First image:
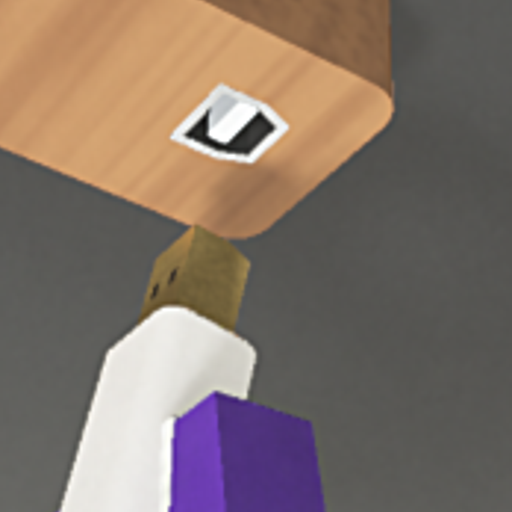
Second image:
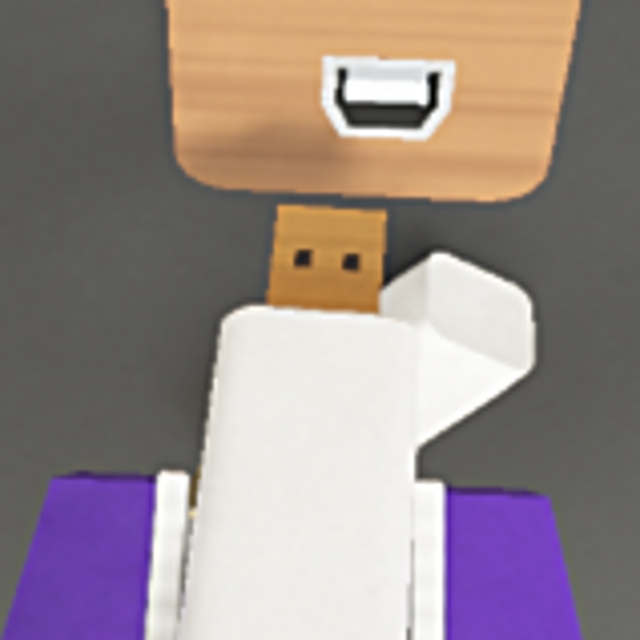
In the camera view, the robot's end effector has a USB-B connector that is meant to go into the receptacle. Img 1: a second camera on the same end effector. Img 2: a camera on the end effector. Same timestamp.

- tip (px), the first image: [206, 256]
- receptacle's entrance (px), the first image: [232, 128]
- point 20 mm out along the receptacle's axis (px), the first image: [224, 285]
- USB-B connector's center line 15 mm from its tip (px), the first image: [174, 377]
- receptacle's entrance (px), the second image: [386, 98]
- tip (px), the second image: [330, 240]
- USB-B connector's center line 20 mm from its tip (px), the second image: [311, 444]
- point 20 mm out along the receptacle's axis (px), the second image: [382, 305]
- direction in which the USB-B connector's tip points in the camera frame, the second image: [0.07, -0.72, 0.69]
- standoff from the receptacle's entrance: 14.2 mm
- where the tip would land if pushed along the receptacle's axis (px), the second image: [336, 96]
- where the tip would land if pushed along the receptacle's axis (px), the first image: [212, 148]

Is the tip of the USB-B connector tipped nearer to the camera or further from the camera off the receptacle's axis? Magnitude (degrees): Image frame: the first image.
3° further

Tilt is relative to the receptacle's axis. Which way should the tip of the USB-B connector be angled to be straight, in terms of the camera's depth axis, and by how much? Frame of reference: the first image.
Toward the camera, 3°

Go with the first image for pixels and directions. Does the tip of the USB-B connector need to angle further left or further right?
Further left

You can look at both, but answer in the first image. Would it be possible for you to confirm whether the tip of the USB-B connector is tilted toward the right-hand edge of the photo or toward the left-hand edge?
It is tilted toward the right-hand edge.

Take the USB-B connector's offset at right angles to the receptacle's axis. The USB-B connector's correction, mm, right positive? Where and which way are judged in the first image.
2.0 mm

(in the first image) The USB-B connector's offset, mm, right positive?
-2.0 mm

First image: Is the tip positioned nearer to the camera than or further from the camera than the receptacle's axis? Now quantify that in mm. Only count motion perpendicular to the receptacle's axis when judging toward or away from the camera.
3.5 mm further
